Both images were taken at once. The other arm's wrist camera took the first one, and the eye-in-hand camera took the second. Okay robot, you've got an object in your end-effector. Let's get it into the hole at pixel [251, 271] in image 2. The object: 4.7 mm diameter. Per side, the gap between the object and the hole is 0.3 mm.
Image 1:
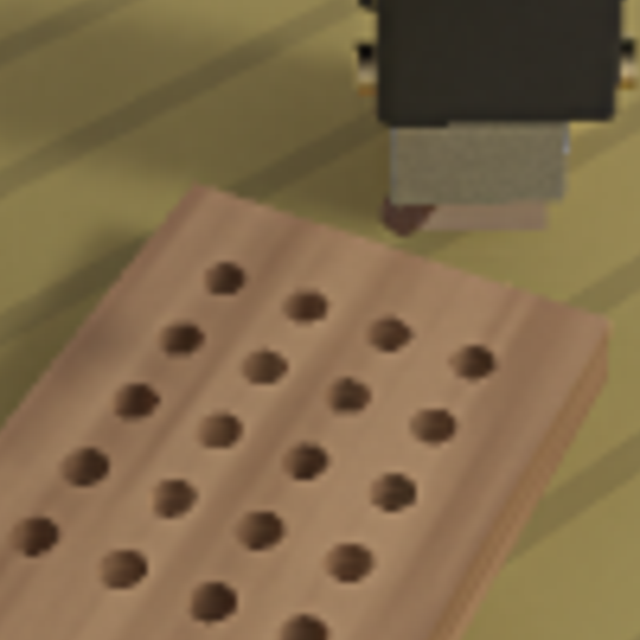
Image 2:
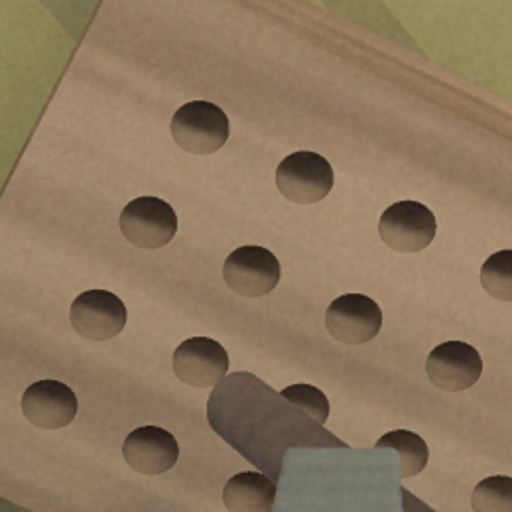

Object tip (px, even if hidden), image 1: (400, 216)
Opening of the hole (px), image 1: (347, 396)
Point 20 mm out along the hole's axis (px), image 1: (346, 263)
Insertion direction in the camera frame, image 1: [-0.05, 0.80, 0.60]
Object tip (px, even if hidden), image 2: (233, 401)
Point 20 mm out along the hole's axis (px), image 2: (237, 411)
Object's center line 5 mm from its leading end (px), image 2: (262, 425)
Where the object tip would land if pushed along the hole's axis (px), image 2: (253, 214)
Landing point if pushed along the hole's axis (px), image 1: (399, 395)
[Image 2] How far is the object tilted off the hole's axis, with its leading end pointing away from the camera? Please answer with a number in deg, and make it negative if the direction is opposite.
18
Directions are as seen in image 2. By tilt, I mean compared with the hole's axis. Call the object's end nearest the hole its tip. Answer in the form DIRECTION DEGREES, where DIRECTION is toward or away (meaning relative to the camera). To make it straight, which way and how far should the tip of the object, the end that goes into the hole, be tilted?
toward 18
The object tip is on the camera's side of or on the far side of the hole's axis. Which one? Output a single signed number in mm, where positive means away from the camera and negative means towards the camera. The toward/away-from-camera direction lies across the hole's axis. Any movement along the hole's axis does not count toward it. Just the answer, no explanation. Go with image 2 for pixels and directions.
-6
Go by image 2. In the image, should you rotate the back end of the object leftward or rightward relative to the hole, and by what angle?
Leftward, 26°
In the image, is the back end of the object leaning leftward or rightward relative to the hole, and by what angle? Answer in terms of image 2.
Rightward, 26°
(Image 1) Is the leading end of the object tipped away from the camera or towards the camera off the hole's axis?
Away
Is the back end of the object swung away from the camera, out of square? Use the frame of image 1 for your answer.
No
